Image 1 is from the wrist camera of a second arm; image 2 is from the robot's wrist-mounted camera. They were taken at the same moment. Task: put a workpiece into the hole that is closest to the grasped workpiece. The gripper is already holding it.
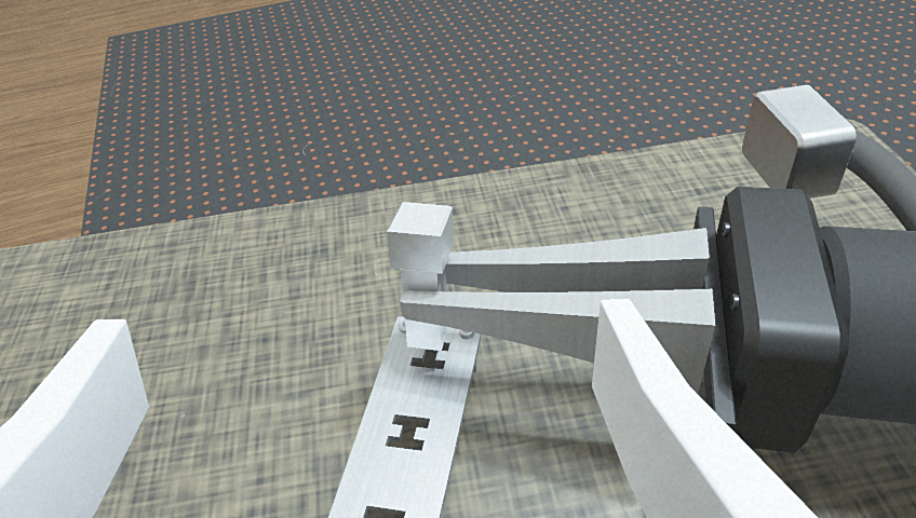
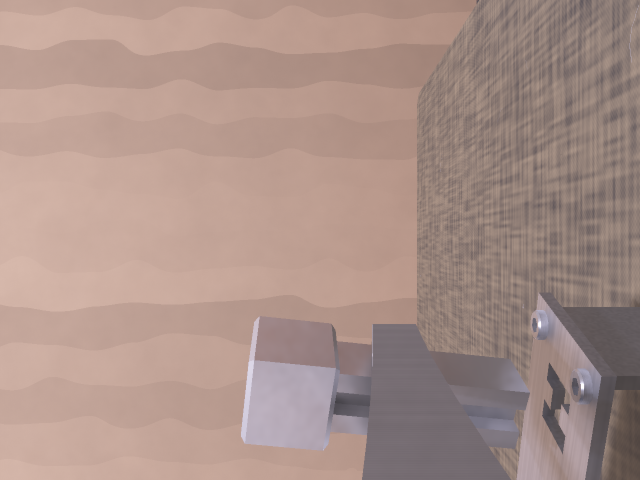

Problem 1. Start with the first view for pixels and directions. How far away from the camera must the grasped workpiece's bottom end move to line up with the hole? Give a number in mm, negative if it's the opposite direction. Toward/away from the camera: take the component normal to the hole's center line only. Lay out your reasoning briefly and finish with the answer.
The first view: tip at (428, 337), hole at (430, 354)
The second view: tip at (512, 402), hole at (555, 406)
Let g be the gap along the axis, d the offset away from the first view's camera, and s the offset to the right in the first view
s ≈ 0.4 mm
In the first view it looks 6.7 mm out along the axis: 0.64 g + 0.77 d = 6.7
In the second view it looks 8.6 mm out along the axis: 0.95 g - 0.07 d - 0.31 s = 8.6
Solving: g = 9.3 mm, d = 1.0 mm
Answer: -1.0
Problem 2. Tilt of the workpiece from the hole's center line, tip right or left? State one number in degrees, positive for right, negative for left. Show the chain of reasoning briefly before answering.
Tip at (428, 337)
50 mm back along its center line: (421, 231)
If it were straight, that would be at (412, 242)
The difference has a component of 10.4 px right
At about 2.88 px/mm, that's 10.4 / 2.88 = 3.6 mm
Its back end leans asin(3.6 / 50) = 4° that way, so its tip points left
Answer: -4
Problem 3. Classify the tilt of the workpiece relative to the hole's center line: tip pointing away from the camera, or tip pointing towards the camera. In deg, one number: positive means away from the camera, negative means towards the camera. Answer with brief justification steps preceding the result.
If it were straight, the workpiece would be seen about 41° from end-on
It's seen about 48° from end-on
Its back end leans 48 - 41 = 7° away from the camera, so its tip points towards the camera
Answer: -7
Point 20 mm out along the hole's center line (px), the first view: (424, 320)
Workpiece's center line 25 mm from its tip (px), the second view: (396, 391)
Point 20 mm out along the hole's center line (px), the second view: (461, 406)
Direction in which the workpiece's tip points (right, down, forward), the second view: [0.99, 0.11, 0.07]
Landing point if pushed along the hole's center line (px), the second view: (556, 402)
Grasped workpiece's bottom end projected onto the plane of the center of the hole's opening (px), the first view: (430, 352)
